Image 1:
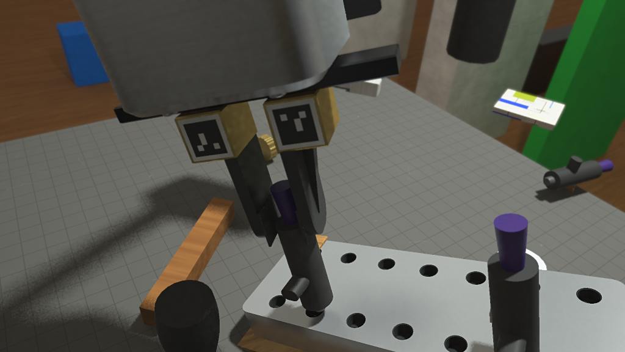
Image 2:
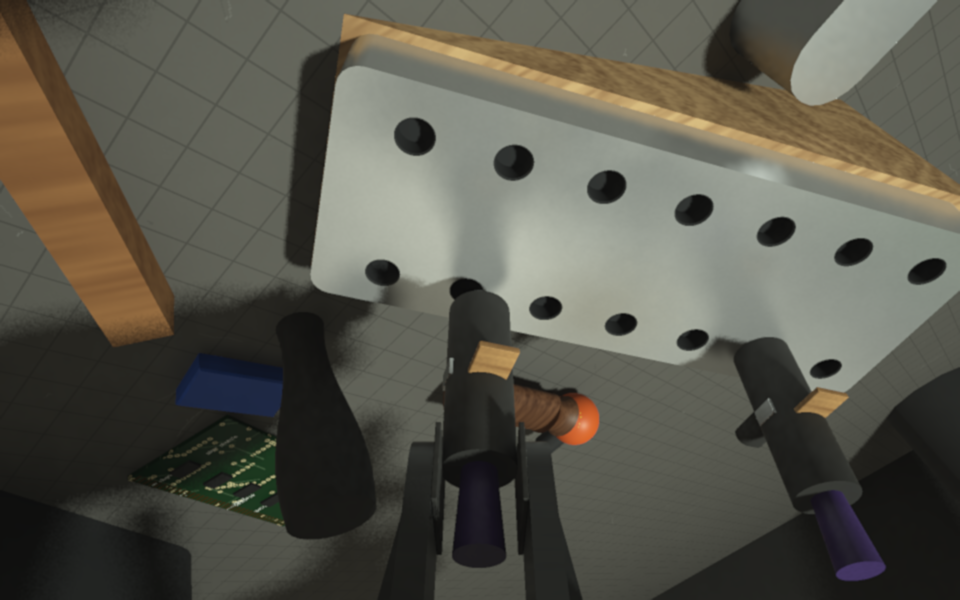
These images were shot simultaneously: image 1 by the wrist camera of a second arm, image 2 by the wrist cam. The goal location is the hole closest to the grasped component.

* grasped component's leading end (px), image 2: (479, 298)
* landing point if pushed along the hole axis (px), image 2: (479, 292)
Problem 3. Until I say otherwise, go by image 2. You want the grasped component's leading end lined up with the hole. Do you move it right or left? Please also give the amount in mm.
3 mm left
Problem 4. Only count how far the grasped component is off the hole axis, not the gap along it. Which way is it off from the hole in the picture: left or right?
Right
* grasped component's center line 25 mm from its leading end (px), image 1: (305, 261)
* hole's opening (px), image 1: (314, 310)
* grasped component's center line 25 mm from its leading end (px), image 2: (479, 382)
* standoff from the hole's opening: 2 mm
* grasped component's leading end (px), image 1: (319, 307)
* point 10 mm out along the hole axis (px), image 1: (308, 293)
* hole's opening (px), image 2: (466, 291)
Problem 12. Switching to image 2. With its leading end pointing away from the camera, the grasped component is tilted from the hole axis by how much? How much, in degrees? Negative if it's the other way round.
0
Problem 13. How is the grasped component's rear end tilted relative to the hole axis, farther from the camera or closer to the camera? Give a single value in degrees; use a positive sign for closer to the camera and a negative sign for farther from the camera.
0
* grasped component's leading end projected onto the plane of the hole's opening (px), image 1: (321, 310)
